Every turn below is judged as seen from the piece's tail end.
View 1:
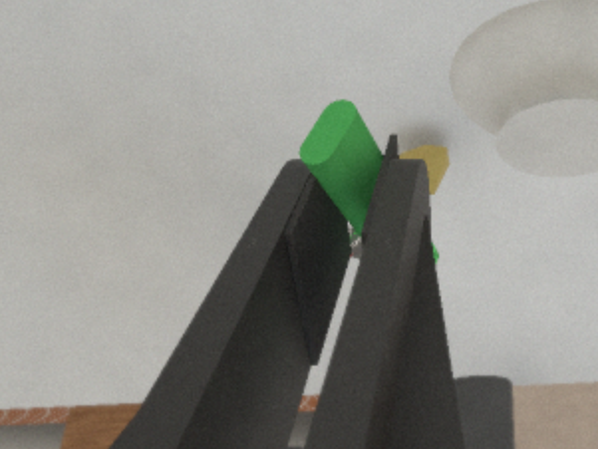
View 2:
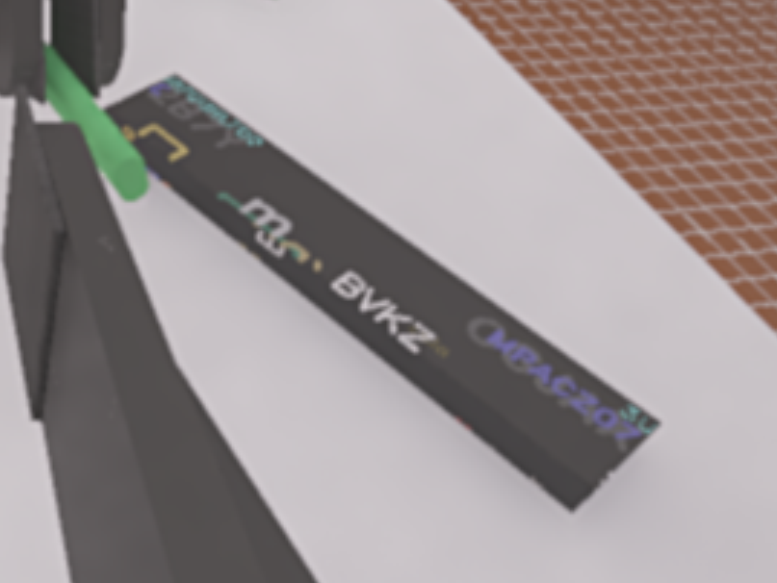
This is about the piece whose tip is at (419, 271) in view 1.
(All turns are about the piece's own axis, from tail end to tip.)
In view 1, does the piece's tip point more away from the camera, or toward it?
away

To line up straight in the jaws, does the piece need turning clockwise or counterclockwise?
counterclockwise
